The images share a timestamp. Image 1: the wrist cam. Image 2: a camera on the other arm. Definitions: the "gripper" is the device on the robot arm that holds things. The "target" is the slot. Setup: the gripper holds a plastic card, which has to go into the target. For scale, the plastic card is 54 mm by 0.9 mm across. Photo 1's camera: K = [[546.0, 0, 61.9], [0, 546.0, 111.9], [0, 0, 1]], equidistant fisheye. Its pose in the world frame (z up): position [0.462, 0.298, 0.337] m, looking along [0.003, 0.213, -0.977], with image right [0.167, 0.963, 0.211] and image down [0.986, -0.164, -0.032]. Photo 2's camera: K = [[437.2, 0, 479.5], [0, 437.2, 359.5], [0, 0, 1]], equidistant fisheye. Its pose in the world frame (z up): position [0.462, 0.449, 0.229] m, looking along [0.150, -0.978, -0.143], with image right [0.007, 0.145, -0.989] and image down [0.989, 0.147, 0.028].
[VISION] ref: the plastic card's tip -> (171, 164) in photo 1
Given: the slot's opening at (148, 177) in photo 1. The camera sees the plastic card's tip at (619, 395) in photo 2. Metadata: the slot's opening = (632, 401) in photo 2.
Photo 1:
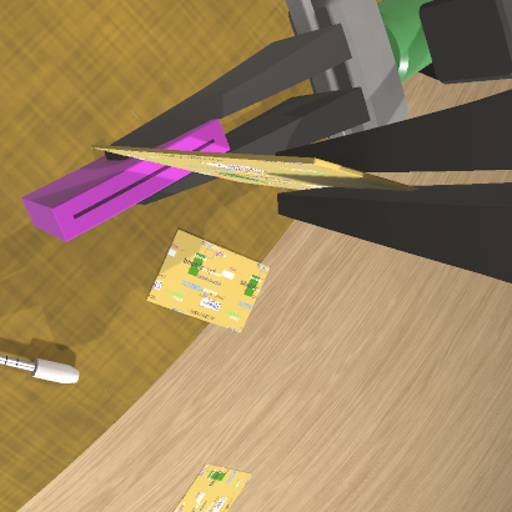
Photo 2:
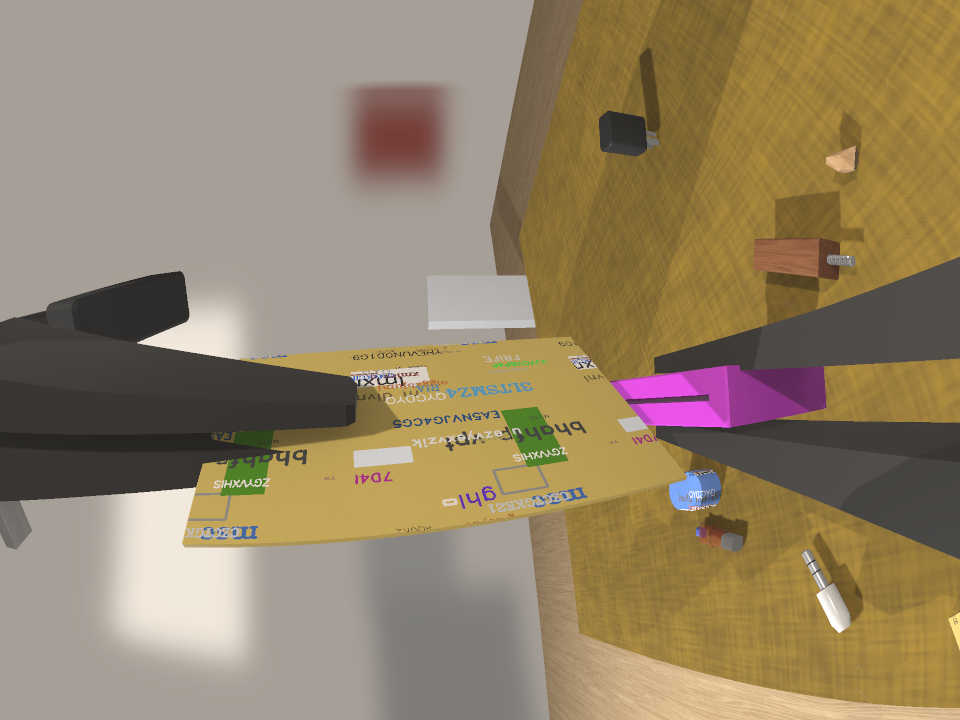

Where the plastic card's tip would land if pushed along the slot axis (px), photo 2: (644, 393)
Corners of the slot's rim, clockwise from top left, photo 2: (583, 401), (705, 394), (705, 401), (583, 405)
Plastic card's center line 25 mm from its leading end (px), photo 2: (516, 407)
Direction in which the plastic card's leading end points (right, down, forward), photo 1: [-0.33, 0.03, 0.94]
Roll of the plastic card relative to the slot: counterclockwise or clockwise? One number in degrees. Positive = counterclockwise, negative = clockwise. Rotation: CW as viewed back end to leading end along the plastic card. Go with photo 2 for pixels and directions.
-37
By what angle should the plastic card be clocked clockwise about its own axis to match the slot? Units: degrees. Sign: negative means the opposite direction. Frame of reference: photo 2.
-37
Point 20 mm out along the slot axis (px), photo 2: (558, 407)
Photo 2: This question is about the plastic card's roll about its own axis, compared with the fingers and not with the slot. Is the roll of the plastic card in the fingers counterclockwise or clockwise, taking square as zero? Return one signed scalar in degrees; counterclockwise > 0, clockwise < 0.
-15
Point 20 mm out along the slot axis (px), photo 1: (181, 180)
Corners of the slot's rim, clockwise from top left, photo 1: (75, 214), (211, 140), (212, 143), (77, 217)
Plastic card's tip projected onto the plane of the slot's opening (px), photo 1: (160, 164)
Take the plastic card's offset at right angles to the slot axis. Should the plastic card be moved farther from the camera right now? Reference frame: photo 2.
Yes
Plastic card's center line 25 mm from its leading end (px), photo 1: (219, 170)
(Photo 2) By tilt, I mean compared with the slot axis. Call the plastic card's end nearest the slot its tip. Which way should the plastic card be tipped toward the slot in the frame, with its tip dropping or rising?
dropping
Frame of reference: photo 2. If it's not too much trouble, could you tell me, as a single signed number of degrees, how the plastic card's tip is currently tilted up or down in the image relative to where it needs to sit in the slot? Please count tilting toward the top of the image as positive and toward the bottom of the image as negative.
+2°
